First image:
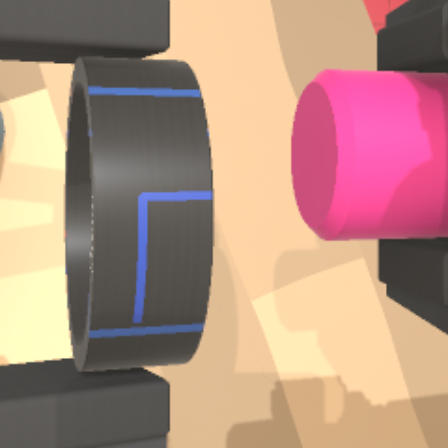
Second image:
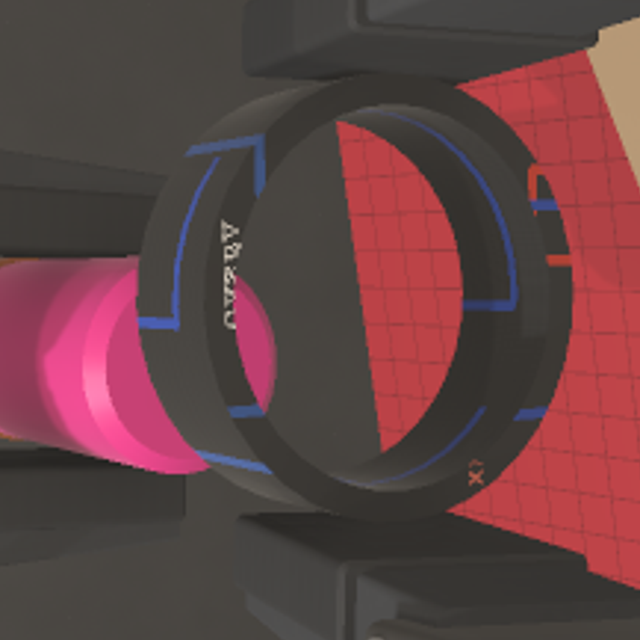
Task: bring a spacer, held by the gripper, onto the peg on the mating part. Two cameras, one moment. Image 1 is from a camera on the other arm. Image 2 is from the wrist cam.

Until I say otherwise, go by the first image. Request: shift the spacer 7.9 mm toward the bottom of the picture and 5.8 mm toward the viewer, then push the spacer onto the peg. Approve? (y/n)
No. That move goes the wrong way. Shift the spacer 7.9 mm toward the top of the picture and 5.8 mm toward the viewer. Then push it straight on.
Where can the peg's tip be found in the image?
(312, 154)
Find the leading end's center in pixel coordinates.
(180, 210)
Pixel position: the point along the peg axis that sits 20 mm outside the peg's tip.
(174, 154)
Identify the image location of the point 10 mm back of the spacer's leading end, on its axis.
(109, 212)
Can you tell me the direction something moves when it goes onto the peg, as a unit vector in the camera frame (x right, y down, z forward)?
[0.93, 0.00, 0.36]
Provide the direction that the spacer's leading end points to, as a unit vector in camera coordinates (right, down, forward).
[0.93, 0.00, 0.36]
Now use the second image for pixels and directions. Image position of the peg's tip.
(190, 365)
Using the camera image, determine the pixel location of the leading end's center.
(320, 297)
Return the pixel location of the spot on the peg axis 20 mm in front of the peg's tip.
(282, 375)
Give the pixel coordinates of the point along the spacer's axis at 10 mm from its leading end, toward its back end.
(375, 297)
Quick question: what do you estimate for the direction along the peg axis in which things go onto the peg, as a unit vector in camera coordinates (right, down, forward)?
[-0.46, -0.03, 0.89]
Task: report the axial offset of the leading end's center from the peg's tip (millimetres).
18.0 mm
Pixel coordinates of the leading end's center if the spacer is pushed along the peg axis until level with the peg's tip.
(235, 295)
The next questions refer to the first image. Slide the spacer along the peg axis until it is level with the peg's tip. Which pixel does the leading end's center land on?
(300, 208)
